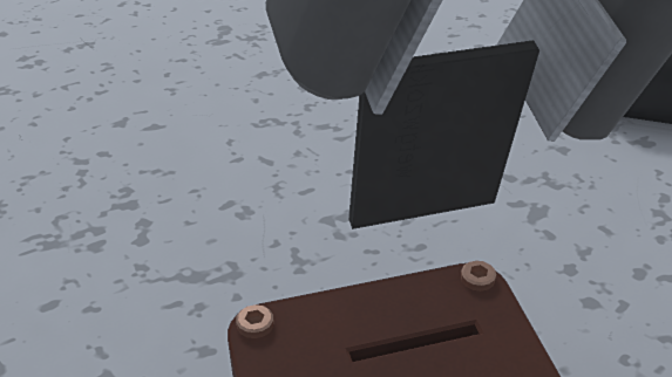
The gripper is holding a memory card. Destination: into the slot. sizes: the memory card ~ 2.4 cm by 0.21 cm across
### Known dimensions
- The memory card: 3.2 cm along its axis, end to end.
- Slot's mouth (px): (415, 340)
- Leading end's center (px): (422, 211)
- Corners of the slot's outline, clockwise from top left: (348, 349), (475, 322), (480, 332), (352, 360)
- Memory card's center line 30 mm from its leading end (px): (450, 67)
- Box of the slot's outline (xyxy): [348, 322, 480, 360]
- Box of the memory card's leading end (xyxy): [348, 194, 494, 230]
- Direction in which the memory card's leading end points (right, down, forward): [-0.09, 0.58, 0.81]
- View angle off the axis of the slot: 40.4°
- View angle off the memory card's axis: 40.1°
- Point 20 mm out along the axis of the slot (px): (422, 262)
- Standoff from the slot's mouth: 29 mm
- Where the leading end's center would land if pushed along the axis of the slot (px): (411, 332)
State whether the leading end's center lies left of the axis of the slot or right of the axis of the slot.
Left
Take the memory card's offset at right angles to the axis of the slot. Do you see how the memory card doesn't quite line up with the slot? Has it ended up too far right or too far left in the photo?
It's ended up too far left.
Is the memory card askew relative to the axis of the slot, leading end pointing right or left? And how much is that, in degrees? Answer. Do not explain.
Left, 3.8°
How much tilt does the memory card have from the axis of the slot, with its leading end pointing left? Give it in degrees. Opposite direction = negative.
+3.8
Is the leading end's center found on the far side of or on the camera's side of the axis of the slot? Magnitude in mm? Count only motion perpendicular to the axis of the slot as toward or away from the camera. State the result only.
Far side, 2 mm
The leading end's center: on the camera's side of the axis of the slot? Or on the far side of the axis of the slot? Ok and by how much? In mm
Far side, 2 mm
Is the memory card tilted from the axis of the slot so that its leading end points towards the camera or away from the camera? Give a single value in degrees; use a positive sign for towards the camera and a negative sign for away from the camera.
-8.9
